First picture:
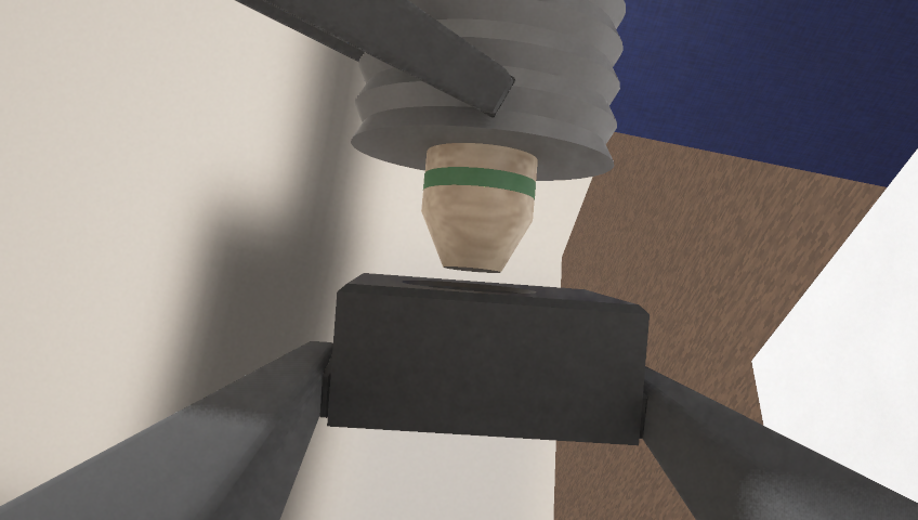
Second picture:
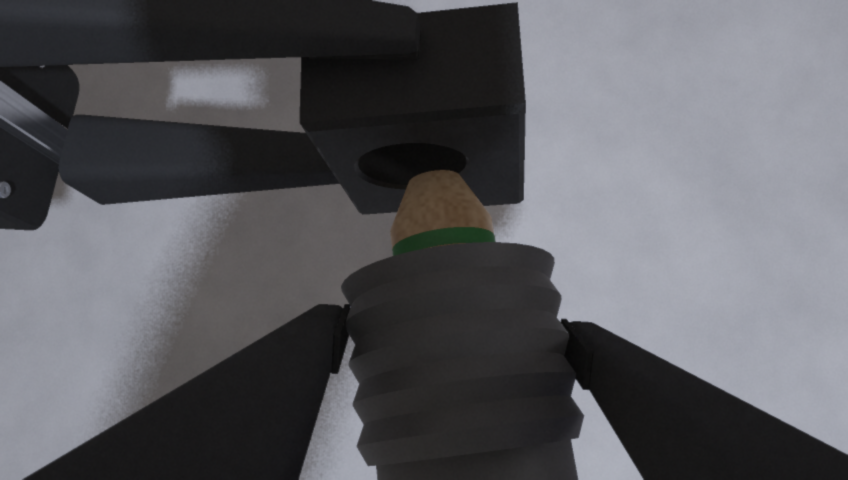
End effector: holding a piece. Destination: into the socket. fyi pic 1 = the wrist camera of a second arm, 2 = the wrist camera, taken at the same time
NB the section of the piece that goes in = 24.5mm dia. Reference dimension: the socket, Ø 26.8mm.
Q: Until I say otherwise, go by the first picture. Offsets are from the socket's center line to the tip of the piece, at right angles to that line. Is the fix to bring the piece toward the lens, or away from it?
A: Toward the lens, 5 mm.
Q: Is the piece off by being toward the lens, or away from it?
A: Away from the lens, 5 mm.
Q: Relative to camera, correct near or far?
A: Near
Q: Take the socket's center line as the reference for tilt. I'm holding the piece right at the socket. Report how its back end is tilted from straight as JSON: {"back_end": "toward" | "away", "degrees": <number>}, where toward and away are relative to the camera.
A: {"back_end": "away", "degrees": 6}
